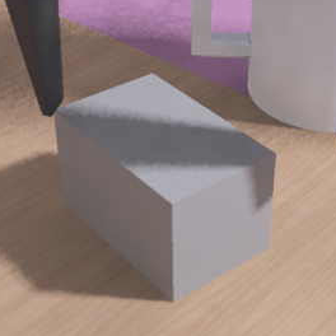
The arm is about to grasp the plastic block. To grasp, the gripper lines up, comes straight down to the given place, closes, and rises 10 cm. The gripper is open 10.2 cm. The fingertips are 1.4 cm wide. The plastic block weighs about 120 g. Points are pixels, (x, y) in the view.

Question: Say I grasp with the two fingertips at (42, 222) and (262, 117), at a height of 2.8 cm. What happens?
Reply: It's held firmly, and lifts cleanly.
